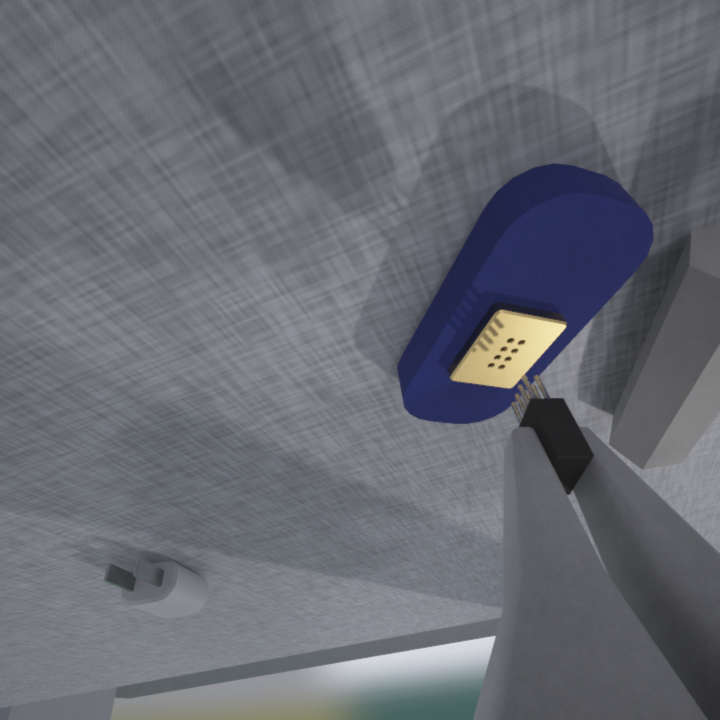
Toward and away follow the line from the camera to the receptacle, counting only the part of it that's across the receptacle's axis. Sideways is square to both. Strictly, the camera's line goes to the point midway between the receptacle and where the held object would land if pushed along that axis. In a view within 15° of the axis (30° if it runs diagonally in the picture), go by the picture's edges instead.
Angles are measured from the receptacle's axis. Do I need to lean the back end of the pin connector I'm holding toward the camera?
No.
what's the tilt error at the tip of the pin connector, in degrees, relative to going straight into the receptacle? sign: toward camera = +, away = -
-8°
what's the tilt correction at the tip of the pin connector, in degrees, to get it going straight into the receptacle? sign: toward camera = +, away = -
+8°
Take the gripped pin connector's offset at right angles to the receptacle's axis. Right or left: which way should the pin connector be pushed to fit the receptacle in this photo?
It should be pushed to the left.
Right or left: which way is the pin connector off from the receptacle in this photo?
It's off to the right.
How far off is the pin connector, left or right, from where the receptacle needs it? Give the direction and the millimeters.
0.7 mm right
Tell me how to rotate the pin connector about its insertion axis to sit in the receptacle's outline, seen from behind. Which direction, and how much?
Clockwise, 14 degrees
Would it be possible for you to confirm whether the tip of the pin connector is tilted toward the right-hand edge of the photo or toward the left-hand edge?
It is tilted toward the left-hand edge.
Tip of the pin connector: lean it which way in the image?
Right
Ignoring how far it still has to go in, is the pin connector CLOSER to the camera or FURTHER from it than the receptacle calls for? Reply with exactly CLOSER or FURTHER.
FURTHER
